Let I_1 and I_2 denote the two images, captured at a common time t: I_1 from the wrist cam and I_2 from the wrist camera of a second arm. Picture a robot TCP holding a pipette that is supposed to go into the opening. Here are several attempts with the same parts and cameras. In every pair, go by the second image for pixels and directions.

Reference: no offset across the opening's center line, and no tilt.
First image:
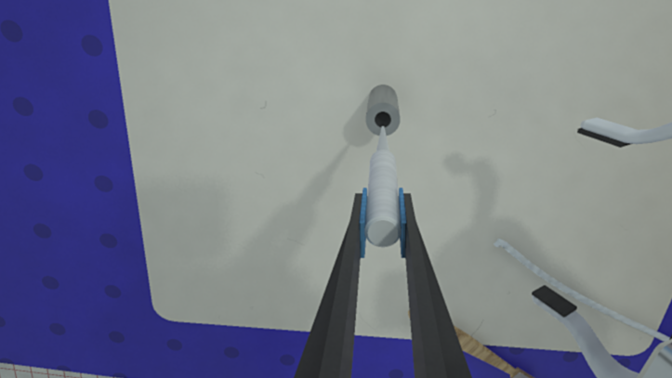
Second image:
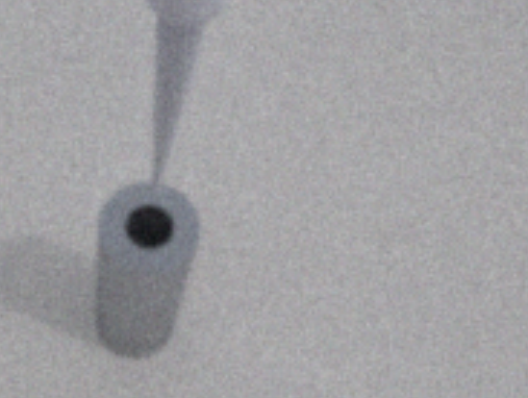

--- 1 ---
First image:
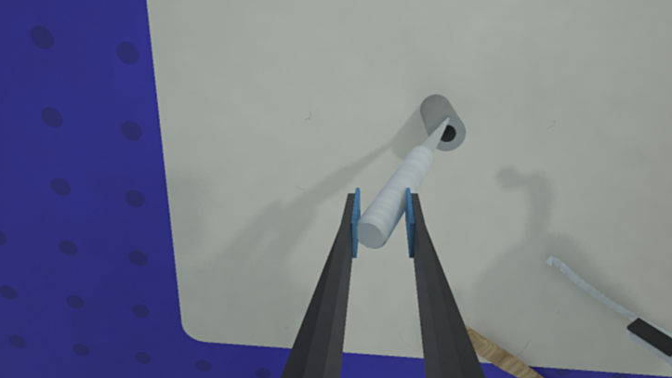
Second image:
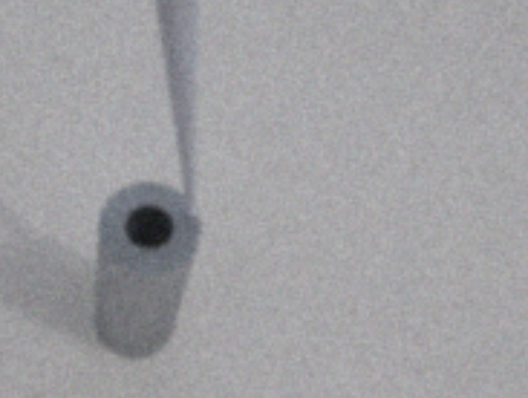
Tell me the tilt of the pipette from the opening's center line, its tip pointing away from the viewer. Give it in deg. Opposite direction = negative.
-17

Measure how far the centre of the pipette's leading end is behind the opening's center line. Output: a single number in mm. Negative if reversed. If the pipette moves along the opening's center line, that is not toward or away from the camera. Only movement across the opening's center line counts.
4
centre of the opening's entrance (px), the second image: (149, 226)
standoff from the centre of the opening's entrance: 1 mm

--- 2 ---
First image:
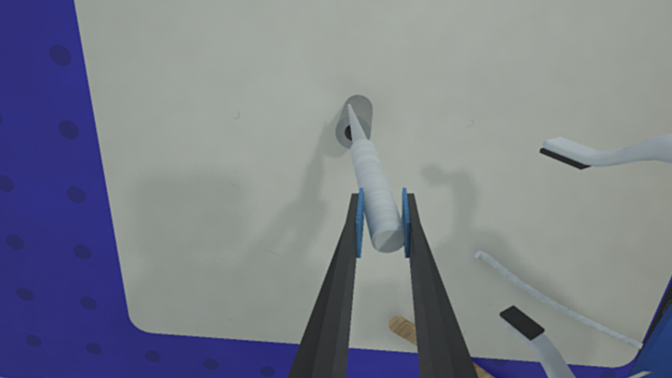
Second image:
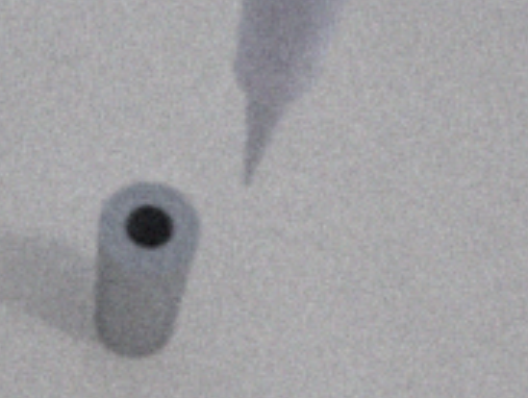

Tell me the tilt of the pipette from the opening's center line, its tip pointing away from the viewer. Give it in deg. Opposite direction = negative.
13

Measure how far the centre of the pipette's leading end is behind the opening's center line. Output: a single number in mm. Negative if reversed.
9
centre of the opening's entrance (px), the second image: (149, 226)
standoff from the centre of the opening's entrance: 10 mm

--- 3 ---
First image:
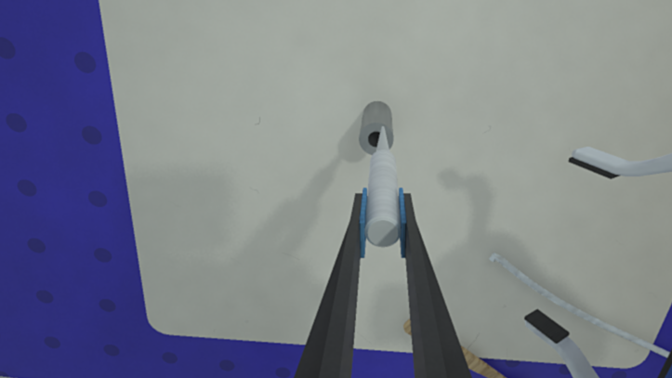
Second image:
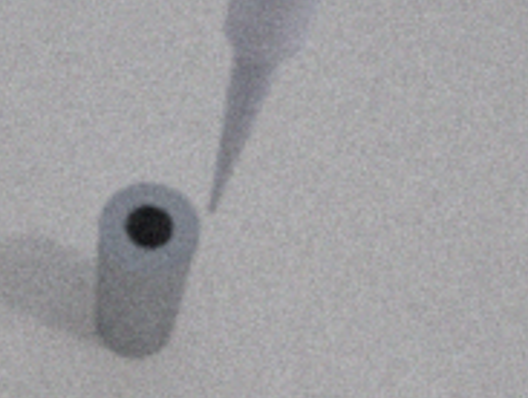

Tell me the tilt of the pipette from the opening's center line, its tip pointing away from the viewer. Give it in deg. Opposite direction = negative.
0
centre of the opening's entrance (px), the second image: (149, 226)
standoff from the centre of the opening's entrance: 11 mm

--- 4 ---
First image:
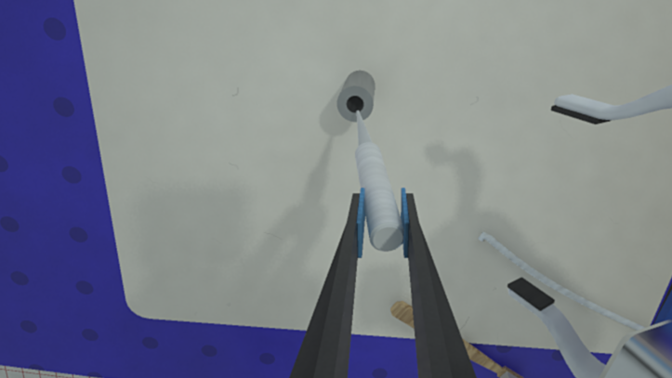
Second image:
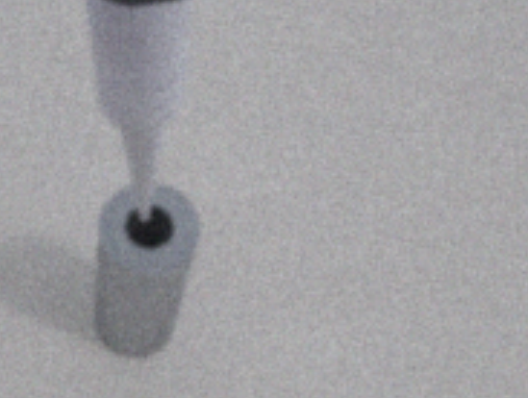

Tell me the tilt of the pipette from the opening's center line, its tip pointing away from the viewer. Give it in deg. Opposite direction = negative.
9

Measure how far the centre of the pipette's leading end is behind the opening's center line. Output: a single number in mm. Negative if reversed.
-3
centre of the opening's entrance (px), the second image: (149, 226)
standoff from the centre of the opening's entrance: 9 mm
